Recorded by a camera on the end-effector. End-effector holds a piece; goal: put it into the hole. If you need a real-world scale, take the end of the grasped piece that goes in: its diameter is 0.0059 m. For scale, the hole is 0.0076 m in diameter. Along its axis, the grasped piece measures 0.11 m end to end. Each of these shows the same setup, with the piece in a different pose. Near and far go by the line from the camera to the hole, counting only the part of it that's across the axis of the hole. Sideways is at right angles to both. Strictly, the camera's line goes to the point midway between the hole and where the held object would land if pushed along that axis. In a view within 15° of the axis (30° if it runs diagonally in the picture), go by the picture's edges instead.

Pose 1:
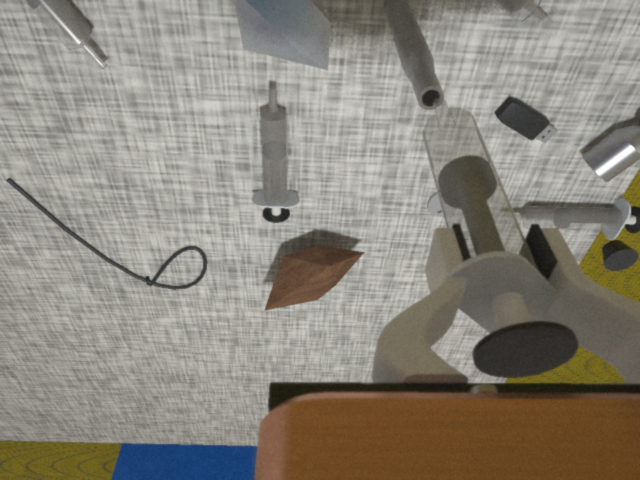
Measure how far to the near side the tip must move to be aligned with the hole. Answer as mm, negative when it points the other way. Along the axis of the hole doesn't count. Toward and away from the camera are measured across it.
-4.6

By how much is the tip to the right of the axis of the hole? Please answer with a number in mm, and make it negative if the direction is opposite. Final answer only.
2.4

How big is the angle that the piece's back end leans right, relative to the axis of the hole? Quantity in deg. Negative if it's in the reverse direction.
-2
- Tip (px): [439, 103]
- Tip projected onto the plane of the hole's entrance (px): [432, 86]

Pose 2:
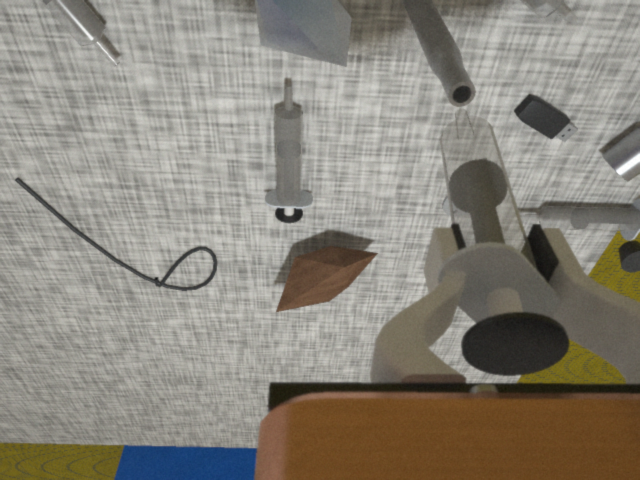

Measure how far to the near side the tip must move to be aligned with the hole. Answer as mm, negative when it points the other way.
1.8

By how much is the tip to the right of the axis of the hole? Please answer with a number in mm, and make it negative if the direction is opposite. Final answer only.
-3.4

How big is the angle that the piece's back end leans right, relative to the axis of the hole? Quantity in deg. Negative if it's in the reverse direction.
-5
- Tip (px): [460, 113]
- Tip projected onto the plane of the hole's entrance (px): [455, 102]

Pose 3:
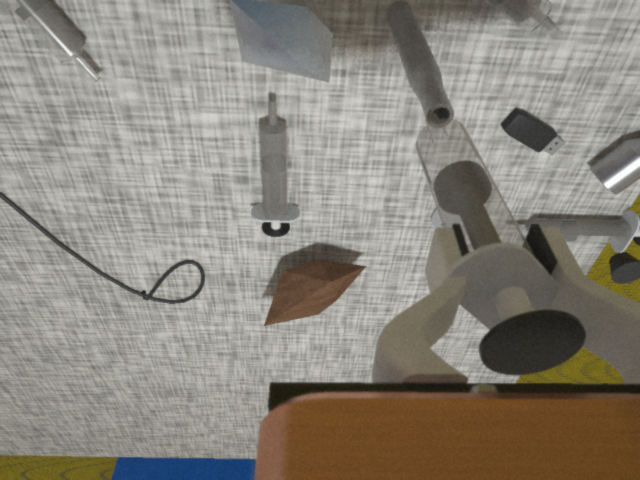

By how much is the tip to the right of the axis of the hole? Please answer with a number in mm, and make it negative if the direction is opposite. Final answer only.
-3.6

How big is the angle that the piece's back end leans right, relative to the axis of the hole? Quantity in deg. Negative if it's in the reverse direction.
2
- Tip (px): [430, 117]
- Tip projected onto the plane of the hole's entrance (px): [430, 117]
